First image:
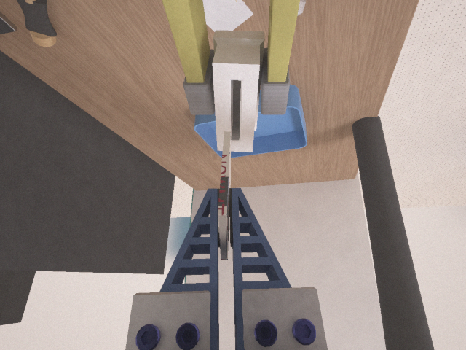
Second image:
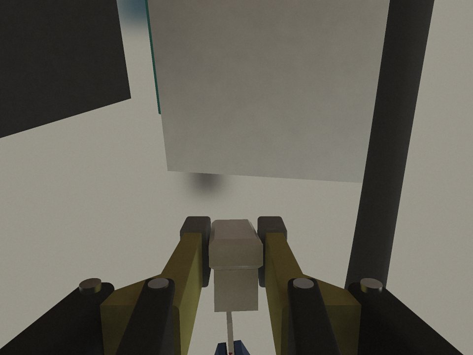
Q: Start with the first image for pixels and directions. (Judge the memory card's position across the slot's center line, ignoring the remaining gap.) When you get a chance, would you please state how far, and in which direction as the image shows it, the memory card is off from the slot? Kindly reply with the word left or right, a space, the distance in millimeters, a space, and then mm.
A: left 0.9 mm
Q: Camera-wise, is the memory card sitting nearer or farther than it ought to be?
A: farther
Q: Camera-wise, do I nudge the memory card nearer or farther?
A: nearer
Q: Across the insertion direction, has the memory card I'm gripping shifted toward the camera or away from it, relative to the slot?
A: It has shifted away from the camera.
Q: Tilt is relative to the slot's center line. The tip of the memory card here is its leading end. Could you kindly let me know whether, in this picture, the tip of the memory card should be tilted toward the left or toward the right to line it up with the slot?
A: The tip should be tilted toward the right.
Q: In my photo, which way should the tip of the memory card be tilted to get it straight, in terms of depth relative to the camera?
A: Toward the camera
